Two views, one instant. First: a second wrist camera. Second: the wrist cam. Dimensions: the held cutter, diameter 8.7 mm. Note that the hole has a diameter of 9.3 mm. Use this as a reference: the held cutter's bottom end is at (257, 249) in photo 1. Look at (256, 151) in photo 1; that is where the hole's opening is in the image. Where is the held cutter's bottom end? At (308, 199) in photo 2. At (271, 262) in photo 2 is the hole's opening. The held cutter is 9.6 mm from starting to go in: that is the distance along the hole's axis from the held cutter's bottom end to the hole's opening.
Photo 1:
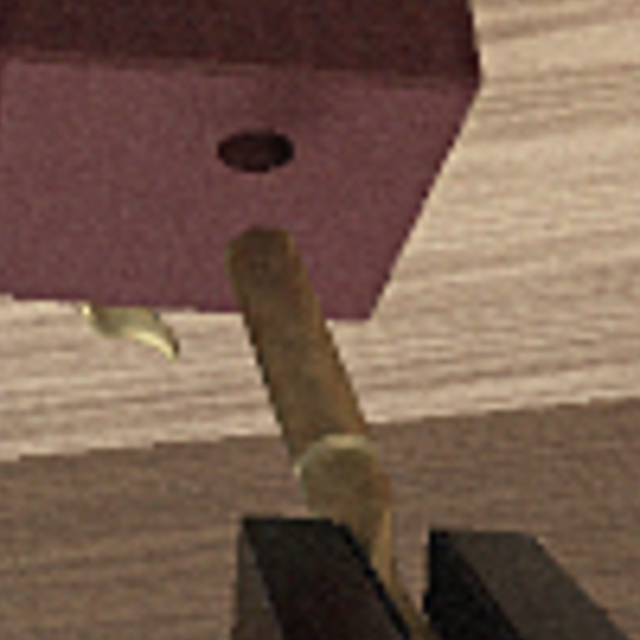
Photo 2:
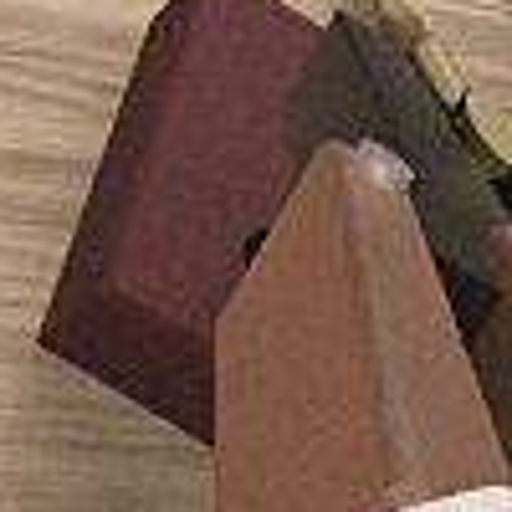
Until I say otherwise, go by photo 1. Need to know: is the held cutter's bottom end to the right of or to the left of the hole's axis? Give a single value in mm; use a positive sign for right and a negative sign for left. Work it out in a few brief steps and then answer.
Leading end at (257, 249), hole at (256, 151)
Gap along the axis ≈ 9.6 mm
Pushed straight in, it lands at (253, 178)
Its miss has a component of 4.2 px left
Scale that way ≈ 8.45 px/mm
Offset = 4.2 / 8.45 = 0.5 mm
Final answer: -0.5
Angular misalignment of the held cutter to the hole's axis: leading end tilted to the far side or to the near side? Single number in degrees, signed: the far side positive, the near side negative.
18
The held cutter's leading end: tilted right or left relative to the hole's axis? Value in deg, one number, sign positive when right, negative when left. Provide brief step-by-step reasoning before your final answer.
Leading end at (257, 249)
30 mm back along its center line: (331, 449)
If it were straight, that would be at (273, 504)
The difference has a component of 61.1 px right
At about 9.73 px/mm, that's 61.1 / 9.73 = 6.3 mm
Its back end leans asin(6.3 / 30) = 12° that way, so its leading end points left
Final answer: -12
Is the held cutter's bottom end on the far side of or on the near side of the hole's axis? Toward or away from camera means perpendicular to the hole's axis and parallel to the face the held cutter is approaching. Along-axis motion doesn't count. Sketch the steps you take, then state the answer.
Photo 1: leading end at (257, 249), hole at (256, 151)
Photo 2: leading end at (308, 199), hole at (271, 262)
Let g be the gap along the axis, d the offset away from photo 1's camera, and s the offset to the right in photo 1
s ≈ -0.5 mm
In photo 1 it looks 11.3 mm out along the axis: 0.85 g + 0.52 d = 11.3
In photo 2 it looks -4.0 mm across the axis (down is positive): -0.73 d - 0.68 s = -4.0
Solving: g = 9.7 mm, d = 5.9 mm
Final answer: far side
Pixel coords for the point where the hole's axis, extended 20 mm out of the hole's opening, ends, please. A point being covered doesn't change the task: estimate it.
(265, 307)
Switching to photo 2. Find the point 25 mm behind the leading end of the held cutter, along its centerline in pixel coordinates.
(358, 180)
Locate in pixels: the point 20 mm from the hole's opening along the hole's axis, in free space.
(340, 213)
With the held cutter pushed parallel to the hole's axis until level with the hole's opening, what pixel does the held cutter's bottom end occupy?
(276, 222)
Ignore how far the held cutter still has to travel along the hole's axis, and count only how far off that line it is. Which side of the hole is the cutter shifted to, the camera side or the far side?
The far side, 4.4 mm.
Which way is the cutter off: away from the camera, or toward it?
away
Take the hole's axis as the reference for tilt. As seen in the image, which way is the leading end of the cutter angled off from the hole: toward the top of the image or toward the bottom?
top
